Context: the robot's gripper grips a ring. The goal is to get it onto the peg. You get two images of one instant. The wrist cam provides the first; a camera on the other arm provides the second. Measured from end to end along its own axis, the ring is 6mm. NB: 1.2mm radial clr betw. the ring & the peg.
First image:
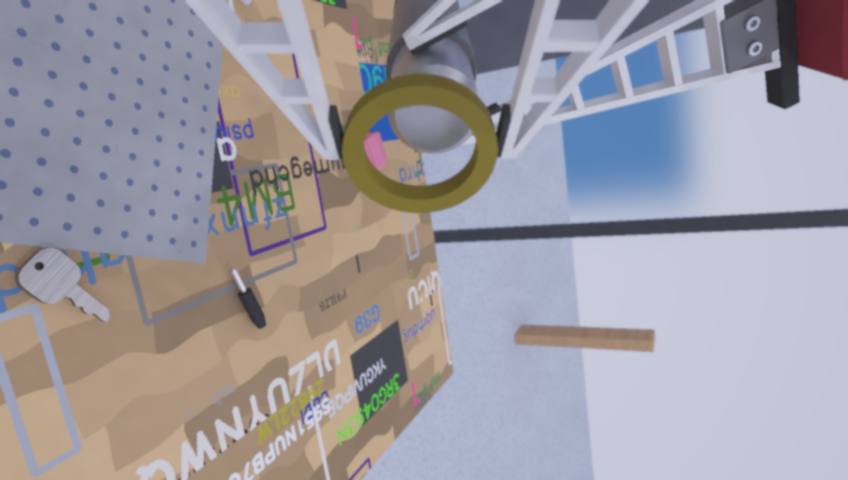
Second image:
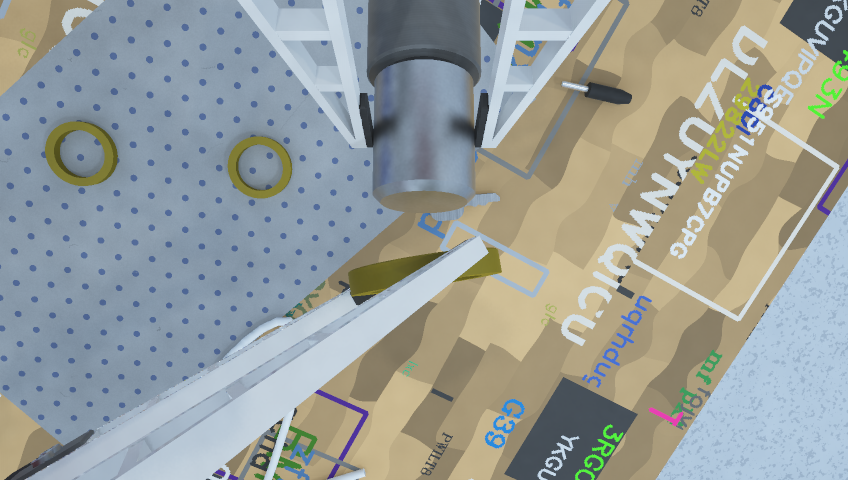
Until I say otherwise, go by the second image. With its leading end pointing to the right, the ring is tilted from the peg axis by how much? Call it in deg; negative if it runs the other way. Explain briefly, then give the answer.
Leading end at [423, 261]
10 mm back along its center line: [429, 301]
If it were straight, that would be at [422, 301]
The difference has a component of 6.3 px to the right
At about 4.07 px/mm, that's 6.3 / 4.07 = 1.5 mm
Its rear end leans asin(1.5 / 10) = 9° that way, so its leading end points to the left
Final answer: -9

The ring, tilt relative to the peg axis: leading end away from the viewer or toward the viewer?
Toward

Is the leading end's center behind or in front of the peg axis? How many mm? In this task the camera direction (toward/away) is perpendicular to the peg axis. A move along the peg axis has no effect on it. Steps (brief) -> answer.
The second image: leading end at [423, 261], peg at [424, 202]
The first image: leading end at [419, 142], peg at [434, 114]
Let g be the gap along the axis, d the offset away from the second image's camera, and s the offset to the right in the second image
s ≈ -0.2 mm
In the second image it looks 14.5 mm out along the axis: 0.97 g + 0.26 d = 14.5
In the first image it looks -4.1 mm across the axis (right is positive): -0.94 d + 0.35 s = -4.1
Solving: g = 13.8 mm, d = 4.3 mm
Final answer: Behind, 4.3 mm
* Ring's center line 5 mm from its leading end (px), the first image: [420, 154]
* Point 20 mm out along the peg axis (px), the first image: [436, 147]
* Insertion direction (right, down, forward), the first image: [-0.01, -0.59, 0.81]
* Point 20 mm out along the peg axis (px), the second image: [424, 284]
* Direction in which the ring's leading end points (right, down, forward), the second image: [-0.16, -0.98, 0.12]
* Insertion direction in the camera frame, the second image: [0.00, -0.98, 0.19]
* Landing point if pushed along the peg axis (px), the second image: [423, 207]
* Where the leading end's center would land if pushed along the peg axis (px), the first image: [419, 120]
